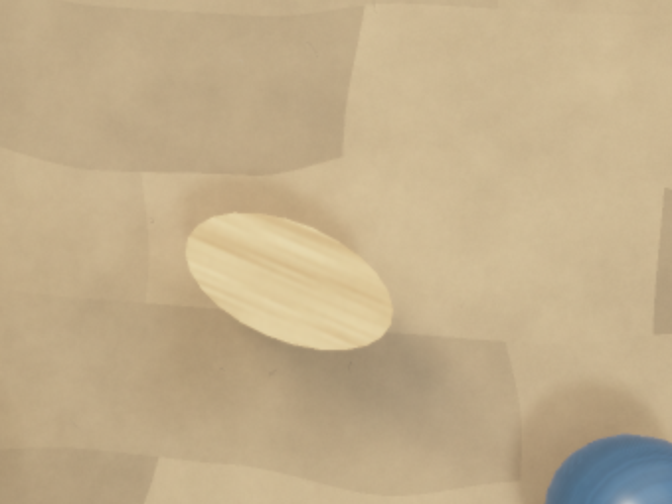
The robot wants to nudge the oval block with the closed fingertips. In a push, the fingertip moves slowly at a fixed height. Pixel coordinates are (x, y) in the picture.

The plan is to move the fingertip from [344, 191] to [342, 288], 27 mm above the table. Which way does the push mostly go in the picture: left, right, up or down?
down

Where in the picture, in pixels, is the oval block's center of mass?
[287, 281]

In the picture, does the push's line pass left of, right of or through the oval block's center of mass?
Right of it

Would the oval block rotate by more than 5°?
Yes.
